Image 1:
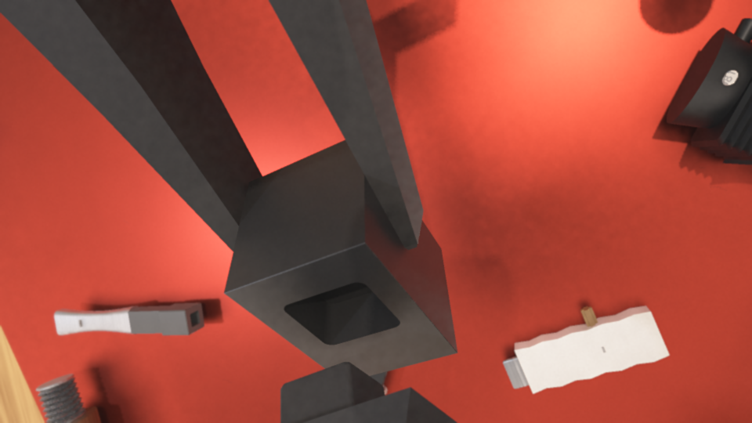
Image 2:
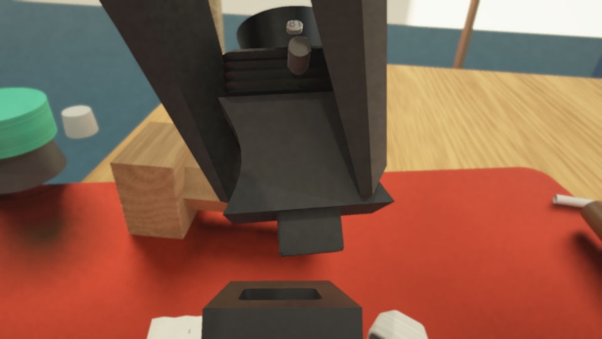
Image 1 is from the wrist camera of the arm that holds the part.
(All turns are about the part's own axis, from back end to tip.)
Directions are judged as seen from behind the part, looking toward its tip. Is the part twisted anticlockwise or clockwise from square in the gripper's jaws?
anticlockwise
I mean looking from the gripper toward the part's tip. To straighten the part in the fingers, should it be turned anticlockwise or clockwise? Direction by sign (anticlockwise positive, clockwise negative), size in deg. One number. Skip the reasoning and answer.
-31.0
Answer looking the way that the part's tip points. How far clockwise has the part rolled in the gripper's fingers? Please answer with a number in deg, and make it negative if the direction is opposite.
-31.0
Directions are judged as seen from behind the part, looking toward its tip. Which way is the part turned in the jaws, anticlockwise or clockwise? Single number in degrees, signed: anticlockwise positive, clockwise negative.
31.0
